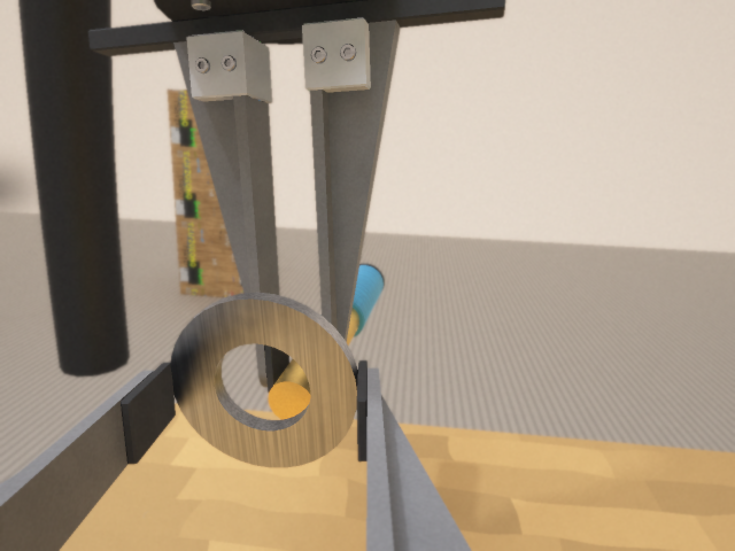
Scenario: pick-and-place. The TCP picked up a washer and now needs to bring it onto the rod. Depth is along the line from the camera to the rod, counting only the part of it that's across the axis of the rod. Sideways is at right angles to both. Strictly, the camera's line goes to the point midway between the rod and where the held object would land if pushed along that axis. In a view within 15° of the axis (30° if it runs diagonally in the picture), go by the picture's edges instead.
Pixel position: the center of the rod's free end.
(290, 402)
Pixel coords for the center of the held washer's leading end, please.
(267, 379)
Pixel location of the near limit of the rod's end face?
(302, 386)
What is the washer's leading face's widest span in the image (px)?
188 px
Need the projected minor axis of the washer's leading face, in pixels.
155 px
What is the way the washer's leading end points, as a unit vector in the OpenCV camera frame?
[0.14, -0.34, 0.93]
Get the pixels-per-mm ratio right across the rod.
3.3
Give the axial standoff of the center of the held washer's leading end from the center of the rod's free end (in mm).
17.2 mm
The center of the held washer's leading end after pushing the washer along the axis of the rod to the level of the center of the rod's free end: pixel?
(291, 347)
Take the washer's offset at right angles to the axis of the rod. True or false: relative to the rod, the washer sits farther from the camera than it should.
False
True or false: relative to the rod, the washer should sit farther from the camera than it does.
True
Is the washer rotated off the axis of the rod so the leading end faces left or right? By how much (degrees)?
left, 3 deg
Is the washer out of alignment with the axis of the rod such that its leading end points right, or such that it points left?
left
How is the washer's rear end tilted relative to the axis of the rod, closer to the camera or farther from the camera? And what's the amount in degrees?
closer, 2 deg
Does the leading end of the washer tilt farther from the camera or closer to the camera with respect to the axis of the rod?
farther
